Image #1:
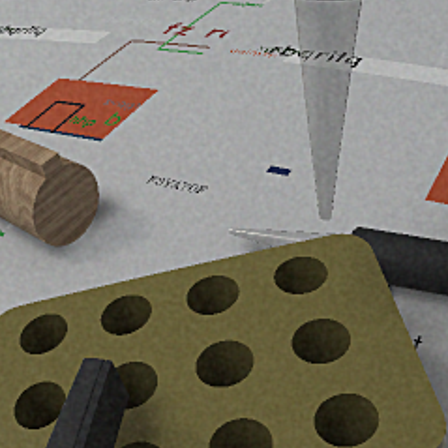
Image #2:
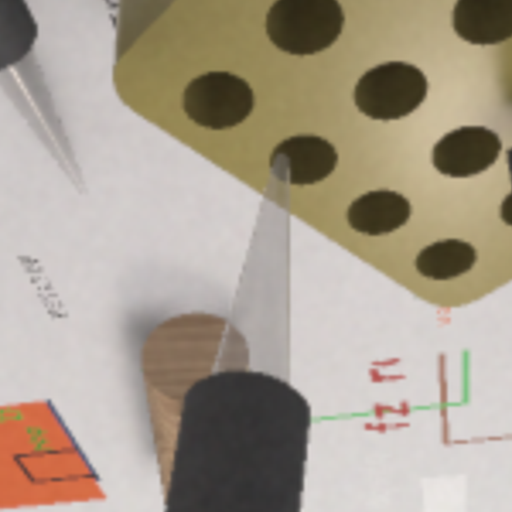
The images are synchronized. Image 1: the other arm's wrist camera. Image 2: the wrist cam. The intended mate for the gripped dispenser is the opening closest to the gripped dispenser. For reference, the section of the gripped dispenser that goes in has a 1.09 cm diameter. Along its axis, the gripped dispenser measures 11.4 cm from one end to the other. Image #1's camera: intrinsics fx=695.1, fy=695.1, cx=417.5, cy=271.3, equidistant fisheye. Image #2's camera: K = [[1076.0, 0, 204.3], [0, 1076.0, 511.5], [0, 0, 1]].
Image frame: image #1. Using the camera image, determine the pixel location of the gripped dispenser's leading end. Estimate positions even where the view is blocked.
(325, 217)
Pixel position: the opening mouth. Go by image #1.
(321, 340)
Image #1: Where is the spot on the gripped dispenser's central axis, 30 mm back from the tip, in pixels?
(326, 61)
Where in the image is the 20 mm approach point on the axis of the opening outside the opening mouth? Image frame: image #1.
(311, 272)
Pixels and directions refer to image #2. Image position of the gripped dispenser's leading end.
(281, 160)
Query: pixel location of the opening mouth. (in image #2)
(304, 22)
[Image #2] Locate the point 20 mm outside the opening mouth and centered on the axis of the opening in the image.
(309, 113)
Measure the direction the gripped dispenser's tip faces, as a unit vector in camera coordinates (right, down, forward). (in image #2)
[0.13, -0.88, 0.45]
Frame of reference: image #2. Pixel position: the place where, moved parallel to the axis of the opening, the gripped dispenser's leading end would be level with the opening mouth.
(277, 16)
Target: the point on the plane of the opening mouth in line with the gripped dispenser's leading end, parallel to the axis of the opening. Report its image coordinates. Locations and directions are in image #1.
(337, 329)
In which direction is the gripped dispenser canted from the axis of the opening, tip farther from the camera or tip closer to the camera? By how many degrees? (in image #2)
Farther, 1°
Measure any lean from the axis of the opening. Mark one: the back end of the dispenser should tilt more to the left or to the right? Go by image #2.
right
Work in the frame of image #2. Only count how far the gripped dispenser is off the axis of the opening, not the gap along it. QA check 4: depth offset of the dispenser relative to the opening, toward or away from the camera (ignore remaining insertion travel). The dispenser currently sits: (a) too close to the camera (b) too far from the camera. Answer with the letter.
a
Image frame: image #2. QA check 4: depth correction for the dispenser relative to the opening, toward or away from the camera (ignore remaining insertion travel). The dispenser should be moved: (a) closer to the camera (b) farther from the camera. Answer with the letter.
b
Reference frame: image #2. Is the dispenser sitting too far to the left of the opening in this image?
Yes
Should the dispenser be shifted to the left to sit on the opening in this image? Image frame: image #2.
No
